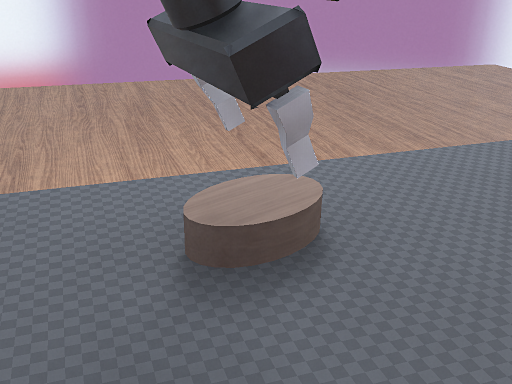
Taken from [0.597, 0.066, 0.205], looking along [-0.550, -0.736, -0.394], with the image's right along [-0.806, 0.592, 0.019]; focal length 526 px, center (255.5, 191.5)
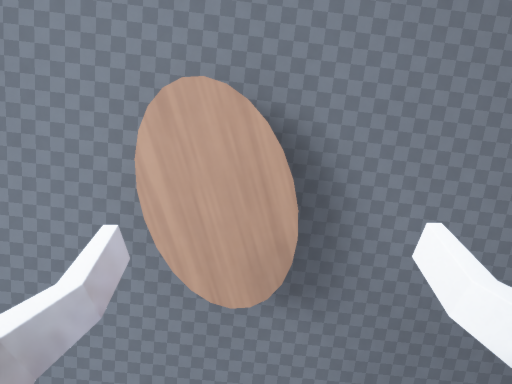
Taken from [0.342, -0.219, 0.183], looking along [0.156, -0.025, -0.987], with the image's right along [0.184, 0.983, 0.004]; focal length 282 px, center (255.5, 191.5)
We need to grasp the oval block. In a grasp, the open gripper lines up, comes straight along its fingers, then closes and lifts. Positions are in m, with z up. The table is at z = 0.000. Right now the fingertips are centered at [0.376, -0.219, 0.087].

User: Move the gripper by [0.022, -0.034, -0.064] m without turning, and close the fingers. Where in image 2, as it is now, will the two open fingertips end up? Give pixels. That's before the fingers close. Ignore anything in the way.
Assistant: [127, 251] and [303, 250]

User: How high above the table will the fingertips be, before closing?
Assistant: 0.023 m

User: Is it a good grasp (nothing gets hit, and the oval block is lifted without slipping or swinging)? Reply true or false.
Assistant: true

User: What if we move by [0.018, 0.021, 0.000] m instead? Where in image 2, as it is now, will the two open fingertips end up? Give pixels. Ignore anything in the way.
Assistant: [194, 278] and [482, 276]

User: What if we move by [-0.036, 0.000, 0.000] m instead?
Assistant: [97, 142] and [409, 141]

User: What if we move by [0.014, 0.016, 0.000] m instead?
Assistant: [177, 272] and [466, 270]

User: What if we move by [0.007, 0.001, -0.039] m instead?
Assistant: [166, 229] and [377, 228]
